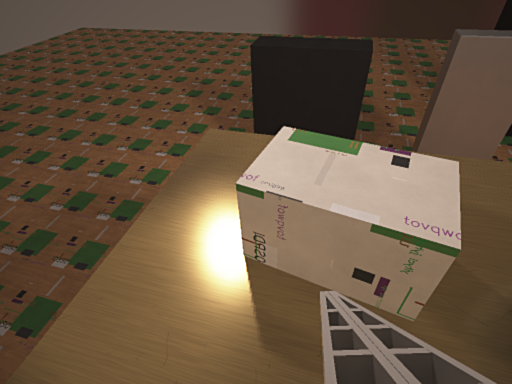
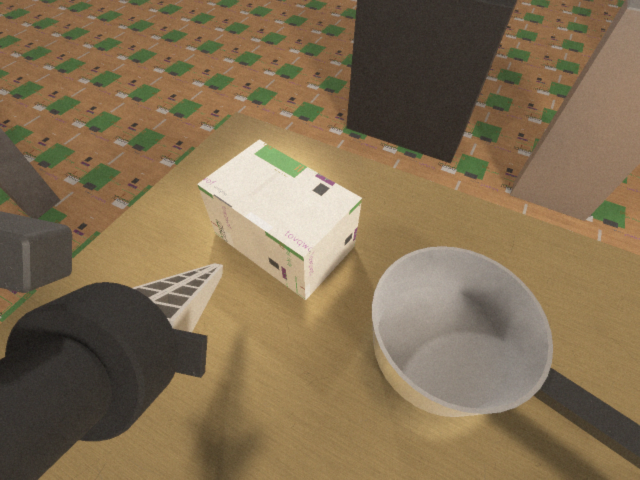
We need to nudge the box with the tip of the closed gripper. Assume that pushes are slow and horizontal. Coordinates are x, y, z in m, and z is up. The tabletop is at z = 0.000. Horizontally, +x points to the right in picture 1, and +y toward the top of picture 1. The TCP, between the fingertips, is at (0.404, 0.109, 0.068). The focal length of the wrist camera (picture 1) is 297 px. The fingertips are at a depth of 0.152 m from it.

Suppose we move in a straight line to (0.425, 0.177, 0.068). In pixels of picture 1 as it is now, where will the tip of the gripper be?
(341, 207)

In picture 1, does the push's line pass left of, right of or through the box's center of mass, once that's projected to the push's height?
Through it

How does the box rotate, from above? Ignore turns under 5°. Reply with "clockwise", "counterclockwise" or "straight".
straight

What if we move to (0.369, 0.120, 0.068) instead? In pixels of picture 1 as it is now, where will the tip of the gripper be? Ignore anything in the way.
(259, 281)

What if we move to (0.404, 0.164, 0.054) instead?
(310, 235)
